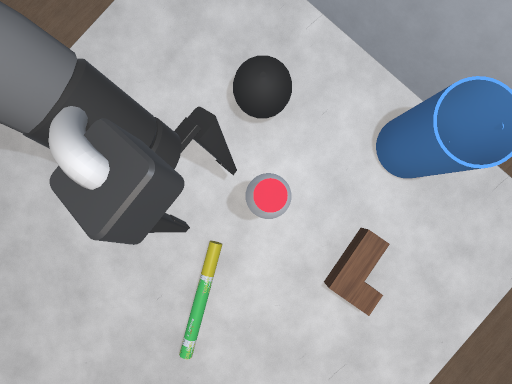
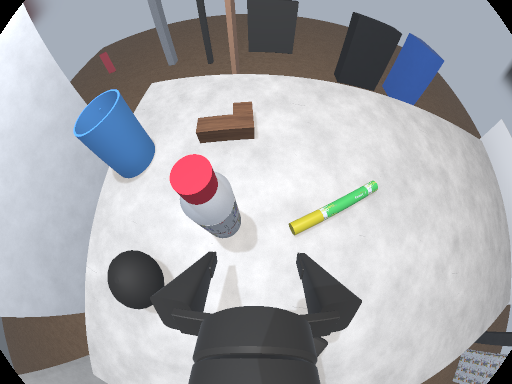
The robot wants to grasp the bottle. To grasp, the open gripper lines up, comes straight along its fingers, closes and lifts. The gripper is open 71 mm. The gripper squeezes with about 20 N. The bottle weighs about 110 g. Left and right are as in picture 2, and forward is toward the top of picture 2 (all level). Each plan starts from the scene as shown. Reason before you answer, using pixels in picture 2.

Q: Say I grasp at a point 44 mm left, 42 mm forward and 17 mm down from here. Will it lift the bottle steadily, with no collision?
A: Open fingertips: [182, 215] and [248, 217]
Their height above the table: 37 mm
Way in: clear.
The fingers overlap it by 34 mm from their tips.
Width at the pads: 43 mm
Once gripped, the pads press on it about 5° from head-on.
Weight: about 110 g
Center of mass: [213, 207]
The pads can hold that.
Answer: Yes.

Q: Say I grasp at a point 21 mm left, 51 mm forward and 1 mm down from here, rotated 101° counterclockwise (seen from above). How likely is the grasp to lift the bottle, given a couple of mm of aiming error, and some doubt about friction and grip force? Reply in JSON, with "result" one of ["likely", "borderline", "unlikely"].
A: Open fingertips: [229, 171] and [240, 239]
Their height above the table: 52 mm
Way in: clear.
The fingers overlap it by 10 mm from their tips.
They only catch its edge, so the first finger pushes it aside.
Answer: {"result": "unlikely"}

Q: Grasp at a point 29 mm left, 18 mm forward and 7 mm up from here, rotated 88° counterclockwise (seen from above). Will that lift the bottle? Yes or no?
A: Open fingertips: [219, 277] and [226, 198]
Their height above the table: 60 mm
Way in: a finger hits the bottle at [232, 191].
Answer: No

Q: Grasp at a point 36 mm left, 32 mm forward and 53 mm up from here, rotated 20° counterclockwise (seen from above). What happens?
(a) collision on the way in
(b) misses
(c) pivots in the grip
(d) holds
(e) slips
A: Open fingertips: [155, 220] and [252, 188]
Their height above the table: 106 mm
Way in: clear.
The fingers overlap it by 5 mm from their tips.
They meet a corner or a slope.
That's too steep for friction to hold.
Answer: e

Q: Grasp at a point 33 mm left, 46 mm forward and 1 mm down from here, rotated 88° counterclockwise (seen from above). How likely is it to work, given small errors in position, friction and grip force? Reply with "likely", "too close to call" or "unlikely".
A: Open fingertips: [217, 246] and [225, 175]
Their height above the table: 52 mm
Way in: clear.
The fingers overlap it by 29 mm from their tips.
Width at the pads: 42 mm
Once gripped, the pads press on it about 10° from head-on.
Weight: about 110 g
Center of mass: [213, 207]
The pads can hold that.
Answer: likely
